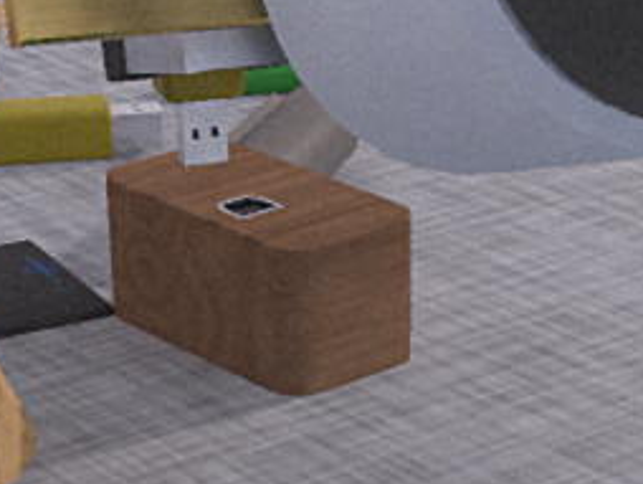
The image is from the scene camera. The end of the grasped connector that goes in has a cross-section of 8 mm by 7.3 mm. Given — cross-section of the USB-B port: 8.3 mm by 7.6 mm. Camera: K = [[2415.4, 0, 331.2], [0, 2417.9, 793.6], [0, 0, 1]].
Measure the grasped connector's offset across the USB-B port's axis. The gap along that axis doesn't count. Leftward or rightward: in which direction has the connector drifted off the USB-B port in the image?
Leftward

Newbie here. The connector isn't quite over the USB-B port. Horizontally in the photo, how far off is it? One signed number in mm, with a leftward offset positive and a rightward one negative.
+8.1 mm

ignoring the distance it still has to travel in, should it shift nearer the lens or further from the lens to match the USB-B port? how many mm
further from the lens, 4.5 mm

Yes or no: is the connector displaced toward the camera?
Yes

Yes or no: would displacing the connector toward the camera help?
No
